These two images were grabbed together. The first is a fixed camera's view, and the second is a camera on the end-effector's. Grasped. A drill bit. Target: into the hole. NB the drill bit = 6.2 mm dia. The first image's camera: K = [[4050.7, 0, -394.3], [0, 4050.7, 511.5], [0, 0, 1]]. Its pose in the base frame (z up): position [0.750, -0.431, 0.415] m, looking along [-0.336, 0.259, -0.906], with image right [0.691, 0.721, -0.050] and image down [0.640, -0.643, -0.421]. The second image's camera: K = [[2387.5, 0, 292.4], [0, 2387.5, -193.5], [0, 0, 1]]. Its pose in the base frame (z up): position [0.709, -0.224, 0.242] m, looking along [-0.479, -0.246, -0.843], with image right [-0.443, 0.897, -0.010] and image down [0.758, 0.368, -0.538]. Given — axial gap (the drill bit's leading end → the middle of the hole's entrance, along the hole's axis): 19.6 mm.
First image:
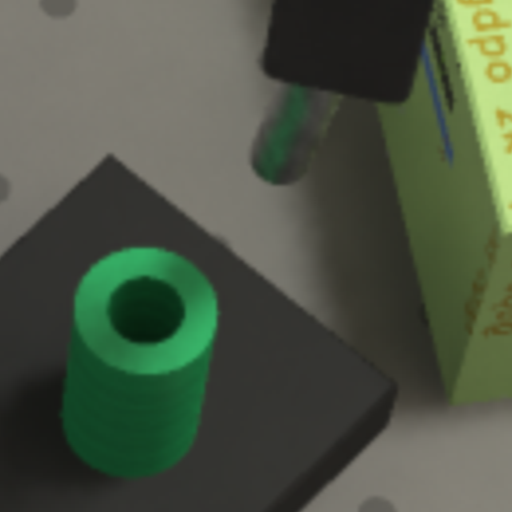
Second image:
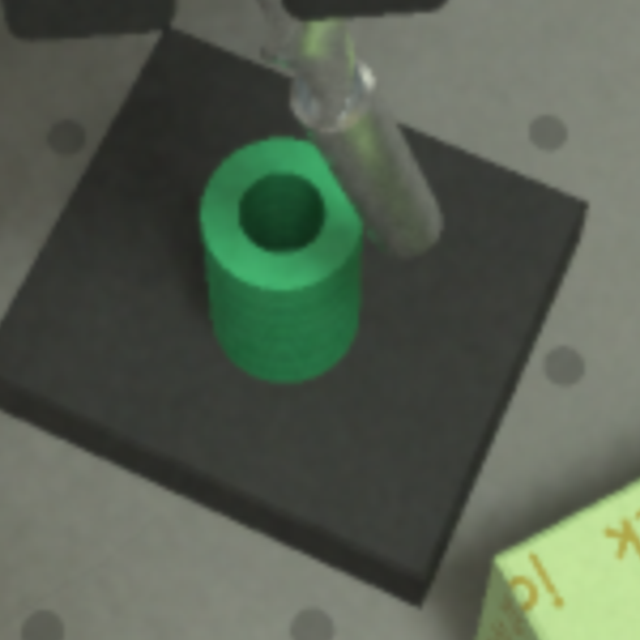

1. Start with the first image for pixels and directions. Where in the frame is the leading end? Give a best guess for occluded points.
(279, 157)

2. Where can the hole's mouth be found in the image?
(145, 310)

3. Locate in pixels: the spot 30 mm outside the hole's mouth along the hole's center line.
(167, 168)

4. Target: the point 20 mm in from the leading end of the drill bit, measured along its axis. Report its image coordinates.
(306, 95)

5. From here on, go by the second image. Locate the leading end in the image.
(406, 224)

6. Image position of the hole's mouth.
(282, 212)

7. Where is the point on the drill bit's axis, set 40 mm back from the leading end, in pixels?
(310, 53)

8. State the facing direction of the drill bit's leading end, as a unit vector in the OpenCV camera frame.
[0.21, 0.45, 0.87]

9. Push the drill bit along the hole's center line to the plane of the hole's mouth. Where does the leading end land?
(399, 309)

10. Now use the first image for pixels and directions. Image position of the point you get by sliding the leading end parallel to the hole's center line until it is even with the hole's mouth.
(260, 250)

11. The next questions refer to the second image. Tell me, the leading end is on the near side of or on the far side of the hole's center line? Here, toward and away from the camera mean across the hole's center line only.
near side

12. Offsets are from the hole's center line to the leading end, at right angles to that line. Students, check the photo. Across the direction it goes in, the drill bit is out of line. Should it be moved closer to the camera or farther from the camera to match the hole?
Farther

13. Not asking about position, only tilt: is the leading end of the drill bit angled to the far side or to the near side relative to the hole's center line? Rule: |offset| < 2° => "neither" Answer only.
far side

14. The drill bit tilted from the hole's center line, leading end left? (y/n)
no

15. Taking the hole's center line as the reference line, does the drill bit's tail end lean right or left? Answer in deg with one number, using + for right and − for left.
-11

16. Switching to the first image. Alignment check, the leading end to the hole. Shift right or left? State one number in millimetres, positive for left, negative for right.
10.8

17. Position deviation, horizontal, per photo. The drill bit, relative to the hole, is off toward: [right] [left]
Right

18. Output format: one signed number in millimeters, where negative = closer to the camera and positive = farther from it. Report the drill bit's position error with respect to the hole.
9.3

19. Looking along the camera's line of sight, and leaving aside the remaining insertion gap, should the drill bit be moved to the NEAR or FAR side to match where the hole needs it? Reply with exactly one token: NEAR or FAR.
NEAR
